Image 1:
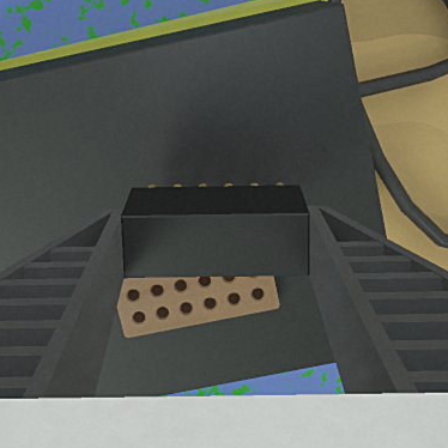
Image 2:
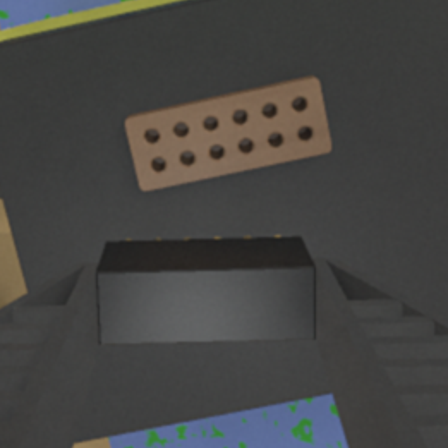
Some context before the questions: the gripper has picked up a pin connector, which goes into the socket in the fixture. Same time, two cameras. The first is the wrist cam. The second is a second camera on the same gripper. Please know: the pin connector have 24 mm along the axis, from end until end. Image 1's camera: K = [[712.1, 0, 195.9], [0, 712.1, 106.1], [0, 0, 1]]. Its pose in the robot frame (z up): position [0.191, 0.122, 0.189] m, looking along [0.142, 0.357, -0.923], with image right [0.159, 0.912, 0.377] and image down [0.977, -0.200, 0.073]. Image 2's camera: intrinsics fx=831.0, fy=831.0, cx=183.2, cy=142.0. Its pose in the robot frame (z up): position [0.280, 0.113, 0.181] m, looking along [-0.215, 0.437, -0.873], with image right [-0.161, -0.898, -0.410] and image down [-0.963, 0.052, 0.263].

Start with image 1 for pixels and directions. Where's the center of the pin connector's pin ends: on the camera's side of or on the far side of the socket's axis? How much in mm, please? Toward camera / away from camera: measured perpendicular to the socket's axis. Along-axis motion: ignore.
camera's side, 21 mm
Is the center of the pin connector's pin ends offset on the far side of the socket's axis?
no
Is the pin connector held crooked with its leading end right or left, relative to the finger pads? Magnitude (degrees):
right, 1°
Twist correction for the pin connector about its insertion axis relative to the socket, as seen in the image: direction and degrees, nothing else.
counterclockwise 11°
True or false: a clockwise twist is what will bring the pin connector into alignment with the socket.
False
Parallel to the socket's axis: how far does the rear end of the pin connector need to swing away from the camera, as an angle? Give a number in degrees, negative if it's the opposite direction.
-2
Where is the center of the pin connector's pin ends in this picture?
[216, 200]
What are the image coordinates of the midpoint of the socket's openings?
[195, 294]
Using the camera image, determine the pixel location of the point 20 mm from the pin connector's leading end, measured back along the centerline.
[215, 238]
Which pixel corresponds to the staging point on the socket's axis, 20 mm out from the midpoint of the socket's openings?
[193, 342]
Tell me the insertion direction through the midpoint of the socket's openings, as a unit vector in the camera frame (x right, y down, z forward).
[0.02, -0.17, 0.98]
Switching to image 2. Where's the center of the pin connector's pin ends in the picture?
[203, 256]
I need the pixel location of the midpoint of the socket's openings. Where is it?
[228, 135]
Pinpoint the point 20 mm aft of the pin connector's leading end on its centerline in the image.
[205, 297]
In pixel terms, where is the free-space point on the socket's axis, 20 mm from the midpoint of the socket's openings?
[233, 161]
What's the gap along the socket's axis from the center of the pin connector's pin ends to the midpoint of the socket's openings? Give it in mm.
2 mm
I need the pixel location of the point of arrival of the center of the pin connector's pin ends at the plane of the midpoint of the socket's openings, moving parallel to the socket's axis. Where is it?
[203, 253]
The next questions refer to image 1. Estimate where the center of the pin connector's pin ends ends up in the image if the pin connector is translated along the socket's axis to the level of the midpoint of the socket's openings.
[216, 198]
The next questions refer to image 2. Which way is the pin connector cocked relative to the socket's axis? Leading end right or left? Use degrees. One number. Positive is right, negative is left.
-1
